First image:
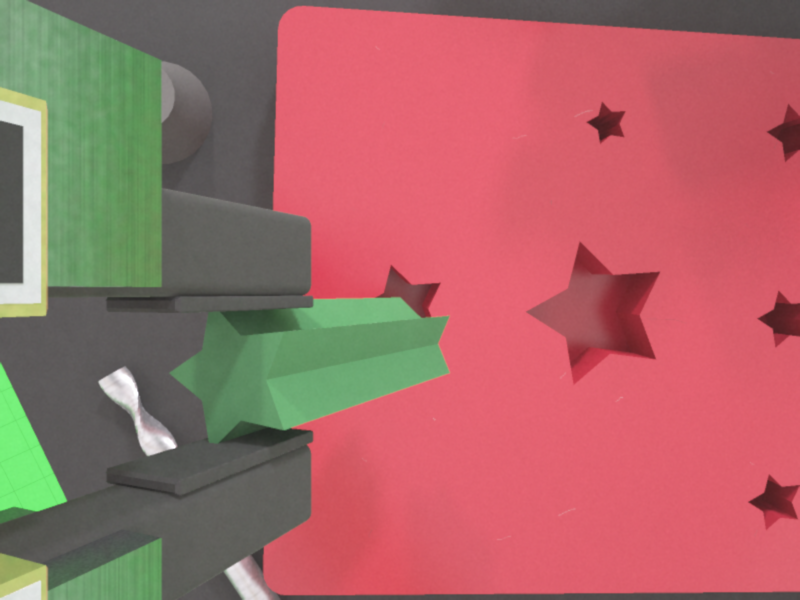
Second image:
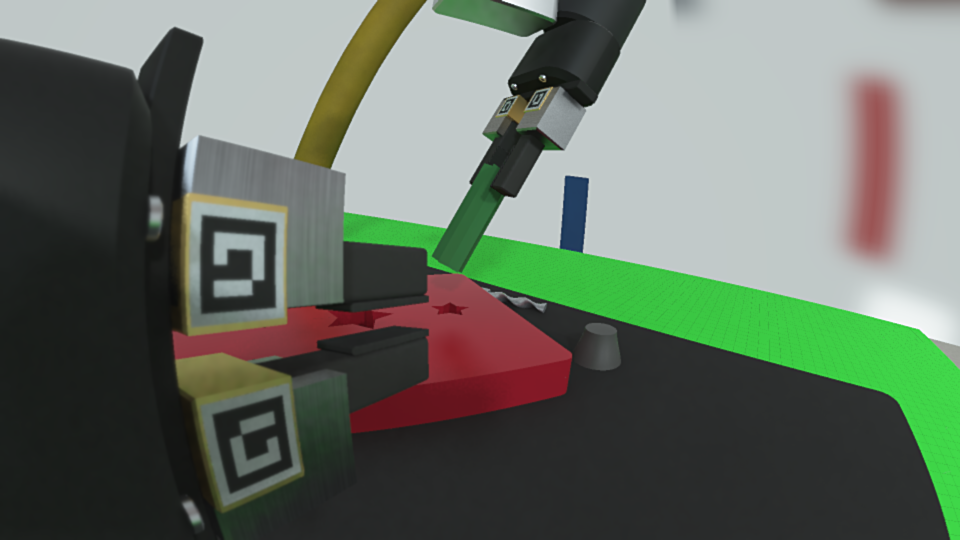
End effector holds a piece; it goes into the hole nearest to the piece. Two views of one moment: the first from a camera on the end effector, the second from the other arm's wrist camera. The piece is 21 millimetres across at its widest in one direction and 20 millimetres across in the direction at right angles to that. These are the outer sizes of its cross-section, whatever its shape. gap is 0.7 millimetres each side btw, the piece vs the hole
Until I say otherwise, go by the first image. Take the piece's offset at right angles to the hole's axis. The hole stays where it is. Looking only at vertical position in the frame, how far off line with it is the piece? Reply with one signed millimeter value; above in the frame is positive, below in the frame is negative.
-7 mm

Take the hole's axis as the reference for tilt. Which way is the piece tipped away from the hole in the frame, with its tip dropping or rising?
dropping

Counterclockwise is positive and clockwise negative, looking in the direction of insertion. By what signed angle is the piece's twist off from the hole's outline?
+2°

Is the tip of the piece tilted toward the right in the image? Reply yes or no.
yes
